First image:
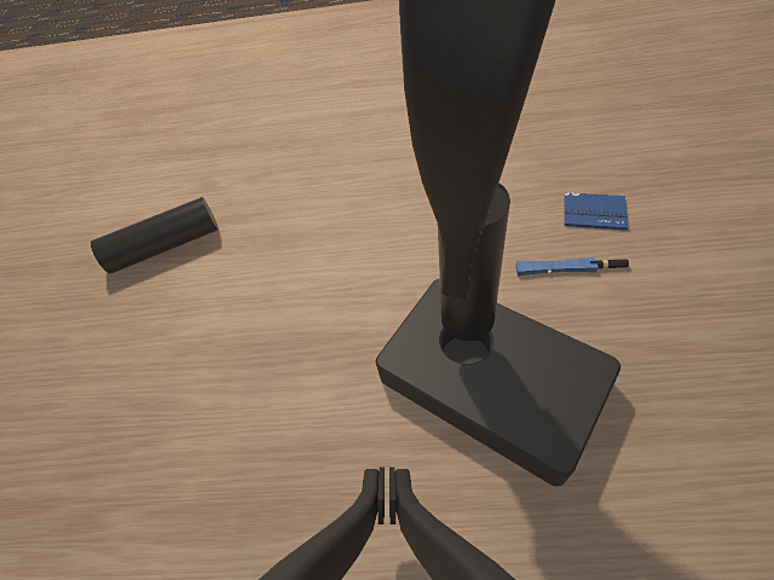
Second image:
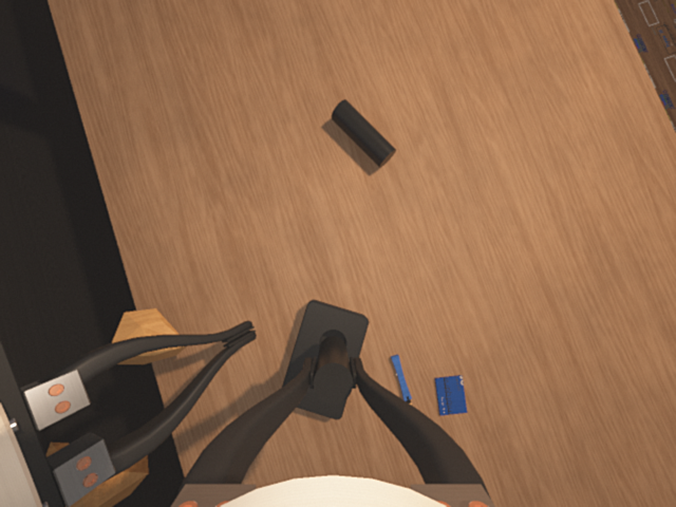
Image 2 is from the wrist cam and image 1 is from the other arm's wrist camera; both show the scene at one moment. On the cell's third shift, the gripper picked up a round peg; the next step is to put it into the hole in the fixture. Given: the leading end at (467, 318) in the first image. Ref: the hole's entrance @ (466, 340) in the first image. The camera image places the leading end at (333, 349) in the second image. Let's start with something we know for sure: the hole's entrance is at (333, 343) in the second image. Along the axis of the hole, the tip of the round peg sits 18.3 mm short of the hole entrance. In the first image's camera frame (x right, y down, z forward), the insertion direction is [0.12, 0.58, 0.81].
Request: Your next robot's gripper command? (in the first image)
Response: It's lined up and straight, so slide it straight in.
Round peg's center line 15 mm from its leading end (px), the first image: (468, 297)
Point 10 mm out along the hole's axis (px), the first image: (466, 328)
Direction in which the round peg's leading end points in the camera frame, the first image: [0.12, 0.58, 0.81]
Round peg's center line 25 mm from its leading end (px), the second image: (333, 359)
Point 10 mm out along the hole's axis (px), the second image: (333, 346)
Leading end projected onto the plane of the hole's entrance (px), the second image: (333, 343)
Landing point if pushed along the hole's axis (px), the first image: (466, 340)
